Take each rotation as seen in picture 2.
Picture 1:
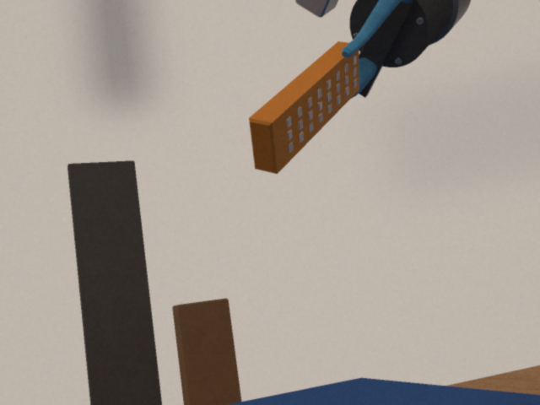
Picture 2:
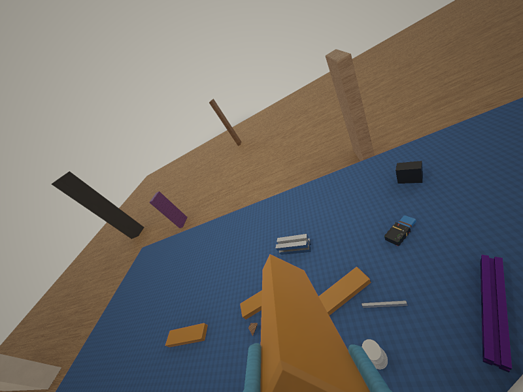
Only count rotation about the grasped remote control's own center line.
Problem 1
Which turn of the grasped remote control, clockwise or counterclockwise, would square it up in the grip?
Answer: Counterclockwise
